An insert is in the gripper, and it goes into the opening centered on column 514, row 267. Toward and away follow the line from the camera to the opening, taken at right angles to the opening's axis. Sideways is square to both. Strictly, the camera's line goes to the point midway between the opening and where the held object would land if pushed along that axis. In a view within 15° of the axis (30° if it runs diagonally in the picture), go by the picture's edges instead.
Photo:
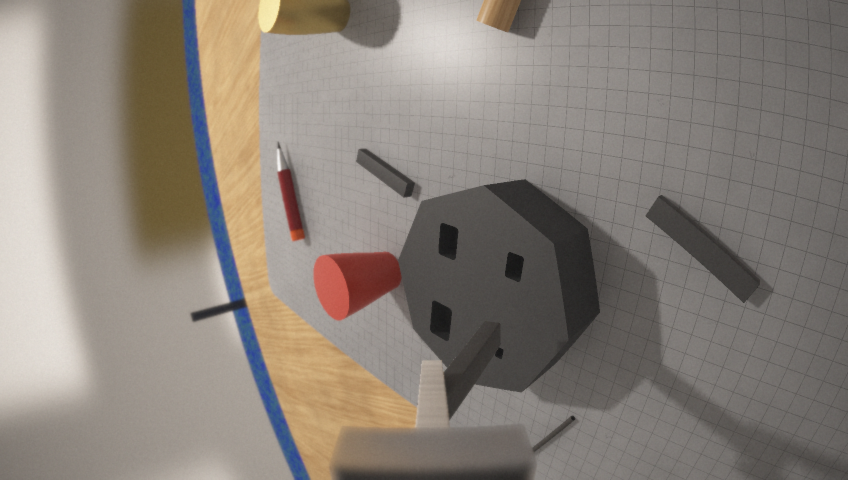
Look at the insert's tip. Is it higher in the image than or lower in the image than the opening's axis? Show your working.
Tip at (492, 333), opening at (514, 267)
Gap along the axis ≈ 19.1 mm
Pushed straight in, it lands at (520, 316)
Its miss has a component of 46.5 px down in the image
Scale that way ≈ 2.51 px/mm
Offset = 46.5 / 2.51 = 18.5 mm
Answer: Lower
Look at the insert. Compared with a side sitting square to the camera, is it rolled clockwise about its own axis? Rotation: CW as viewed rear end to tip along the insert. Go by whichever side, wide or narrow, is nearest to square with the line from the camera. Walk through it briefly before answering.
Across its tip, its midline runs from (484, 332) to (500, 334)
Square to the camera, that would run from (485, 328) to (499, 338)
So it's rolled about 32° counterclockwise
Answer: No
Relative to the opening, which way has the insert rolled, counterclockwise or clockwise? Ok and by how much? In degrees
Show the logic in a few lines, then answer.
Across its tip, its midline runs from (484, 332) to (500, 334)
Matched to the opening, that would run from (484, 330) to (500, 335)
So it's rolled about 10° counterclockwise
Answer: Counterclockwise, 10°
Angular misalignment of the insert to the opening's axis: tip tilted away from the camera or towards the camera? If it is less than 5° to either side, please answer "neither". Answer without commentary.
Away
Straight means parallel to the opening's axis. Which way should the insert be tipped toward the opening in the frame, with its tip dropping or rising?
dropping
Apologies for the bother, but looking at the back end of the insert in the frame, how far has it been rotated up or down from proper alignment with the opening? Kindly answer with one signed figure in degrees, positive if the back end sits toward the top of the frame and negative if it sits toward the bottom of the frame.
-13°
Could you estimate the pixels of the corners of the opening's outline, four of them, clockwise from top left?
(508, 251), (524, 257), (520, 282), (504, 276)
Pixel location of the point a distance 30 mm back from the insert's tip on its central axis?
(459, 378)
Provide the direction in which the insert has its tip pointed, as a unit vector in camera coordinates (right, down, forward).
[0.48, -0.27, 0.84]
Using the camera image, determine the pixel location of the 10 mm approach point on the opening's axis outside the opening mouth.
(499, 273)
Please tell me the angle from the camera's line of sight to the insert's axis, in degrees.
35°
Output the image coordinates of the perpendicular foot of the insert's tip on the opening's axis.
(484, 280)
